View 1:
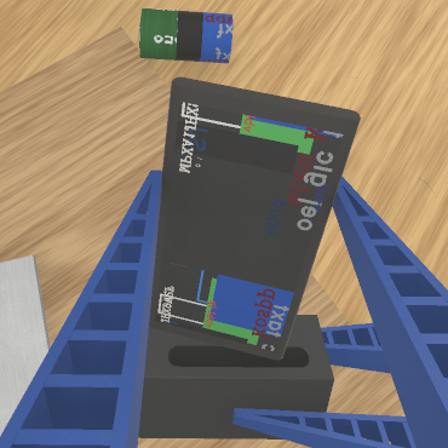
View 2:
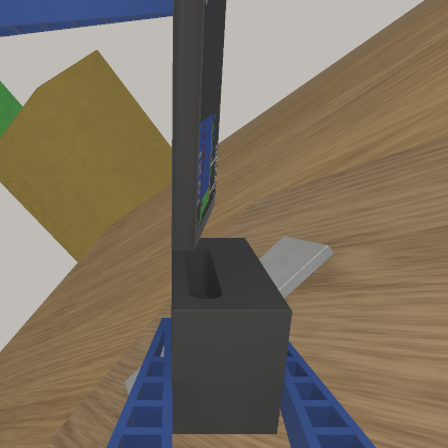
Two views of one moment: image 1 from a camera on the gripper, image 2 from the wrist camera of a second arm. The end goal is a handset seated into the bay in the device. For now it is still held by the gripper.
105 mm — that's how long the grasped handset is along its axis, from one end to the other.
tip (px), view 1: (214, 337)
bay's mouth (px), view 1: (238, 356)
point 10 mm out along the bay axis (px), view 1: (239, 340)
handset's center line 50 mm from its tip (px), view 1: (234, 241)
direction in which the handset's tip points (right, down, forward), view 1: [-0.12, 0.85, 0.52]
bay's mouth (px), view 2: (200, 268)
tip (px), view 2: (195, 224)
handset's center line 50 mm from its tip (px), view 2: (201, 67)
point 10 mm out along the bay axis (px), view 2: (201, 241)
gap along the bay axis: 13.8 mm
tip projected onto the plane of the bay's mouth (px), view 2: (194, 260)
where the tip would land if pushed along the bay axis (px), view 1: (213, 359)
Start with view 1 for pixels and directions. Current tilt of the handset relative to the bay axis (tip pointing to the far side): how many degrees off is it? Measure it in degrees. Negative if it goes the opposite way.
-1
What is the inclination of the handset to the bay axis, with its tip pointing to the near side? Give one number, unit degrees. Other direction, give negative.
1
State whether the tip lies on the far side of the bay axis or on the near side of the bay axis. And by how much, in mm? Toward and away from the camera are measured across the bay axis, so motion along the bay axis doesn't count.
near side, 2.6 mm
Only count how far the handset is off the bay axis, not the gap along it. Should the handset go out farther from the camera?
Yes
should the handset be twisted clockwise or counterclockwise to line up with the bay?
counterclockwise
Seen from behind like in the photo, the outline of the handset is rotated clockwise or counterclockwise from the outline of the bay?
clockwise
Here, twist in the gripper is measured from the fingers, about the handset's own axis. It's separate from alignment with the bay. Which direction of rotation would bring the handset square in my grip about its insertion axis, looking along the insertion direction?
Counterclockwise
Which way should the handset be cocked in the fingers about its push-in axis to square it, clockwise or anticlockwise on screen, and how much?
anticlockwise, 12°
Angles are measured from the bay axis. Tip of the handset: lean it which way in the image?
Right
